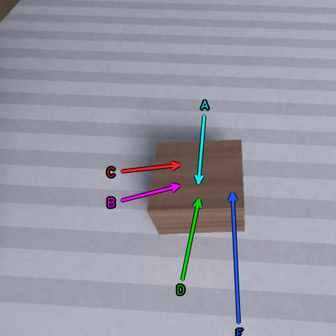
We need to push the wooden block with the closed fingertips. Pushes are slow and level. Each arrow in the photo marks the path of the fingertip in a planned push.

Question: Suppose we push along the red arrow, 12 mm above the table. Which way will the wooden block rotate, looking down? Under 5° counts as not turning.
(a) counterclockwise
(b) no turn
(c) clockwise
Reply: c
